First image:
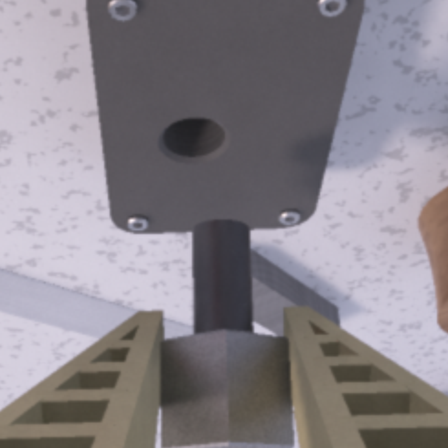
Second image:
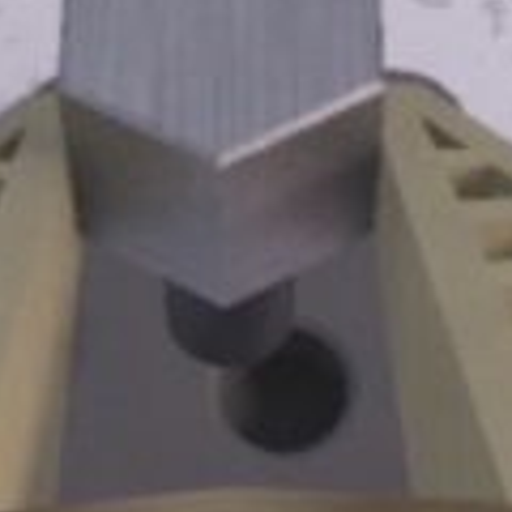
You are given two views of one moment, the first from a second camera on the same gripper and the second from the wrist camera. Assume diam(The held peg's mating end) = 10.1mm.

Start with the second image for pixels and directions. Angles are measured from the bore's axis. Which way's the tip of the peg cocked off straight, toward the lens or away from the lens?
Toward
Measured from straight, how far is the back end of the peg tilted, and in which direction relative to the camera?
11°, away from the camera
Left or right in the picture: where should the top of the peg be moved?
Left
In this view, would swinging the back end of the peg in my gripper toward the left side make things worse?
No
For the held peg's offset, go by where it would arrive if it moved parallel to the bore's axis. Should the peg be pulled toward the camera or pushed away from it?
pulled
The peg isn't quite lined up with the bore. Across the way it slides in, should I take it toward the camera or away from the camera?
toward
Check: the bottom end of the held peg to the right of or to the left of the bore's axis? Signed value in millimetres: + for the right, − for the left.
-3.3
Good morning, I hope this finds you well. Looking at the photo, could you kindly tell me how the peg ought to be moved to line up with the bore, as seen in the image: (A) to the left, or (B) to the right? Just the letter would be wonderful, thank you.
B
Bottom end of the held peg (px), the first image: [220, 230]
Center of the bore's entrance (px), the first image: [194, 141]
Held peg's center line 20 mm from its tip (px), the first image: [223, 342]
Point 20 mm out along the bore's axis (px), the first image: [201, 233]
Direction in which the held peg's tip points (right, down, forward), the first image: [-0.03, -0.96, 0.29]
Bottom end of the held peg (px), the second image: [229, 311]
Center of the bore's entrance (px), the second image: [282, 386]
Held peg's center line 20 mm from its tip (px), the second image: [225, 170]
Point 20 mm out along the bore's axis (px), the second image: [272, 315]
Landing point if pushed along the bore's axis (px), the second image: [242, 378]
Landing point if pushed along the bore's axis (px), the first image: [213, 143]
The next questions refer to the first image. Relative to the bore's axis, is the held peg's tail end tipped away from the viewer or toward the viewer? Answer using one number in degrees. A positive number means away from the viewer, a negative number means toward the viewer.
12
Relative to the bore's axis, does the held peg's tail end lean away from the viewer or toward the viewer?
Away
